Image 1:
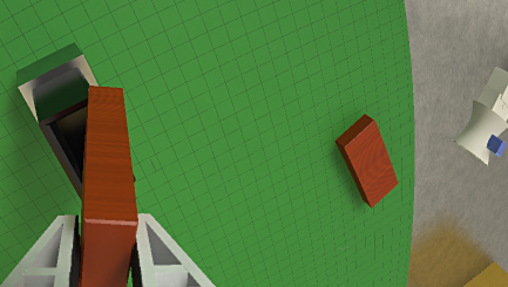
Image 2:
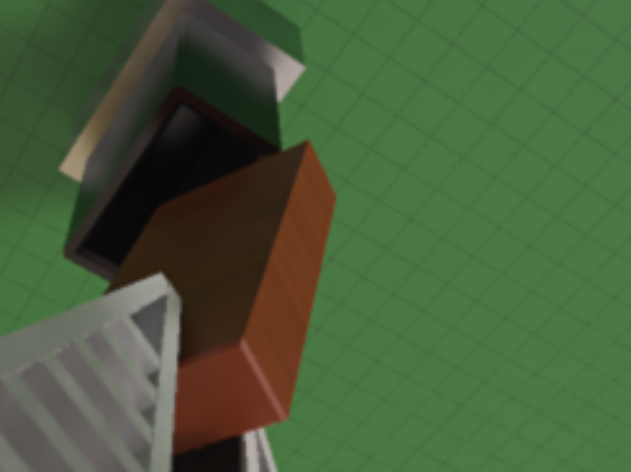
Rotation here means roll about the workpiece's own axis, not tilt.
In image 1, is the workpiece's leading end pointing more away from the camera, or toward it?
away
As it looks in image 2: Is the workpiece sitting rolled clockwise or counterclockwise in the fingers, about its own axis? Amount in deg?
5.9° clockwise
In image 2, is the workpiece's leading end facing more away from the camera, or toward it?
away
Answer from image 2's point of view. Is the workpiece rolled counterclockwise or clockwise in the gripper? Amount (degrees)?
5.9° clockwise
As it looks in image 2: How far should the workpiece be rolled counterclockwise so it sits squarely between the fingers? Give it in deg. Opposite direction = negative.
5.9
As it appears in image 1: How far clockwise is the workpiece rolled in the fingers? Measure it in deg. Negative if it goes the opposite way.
5.9
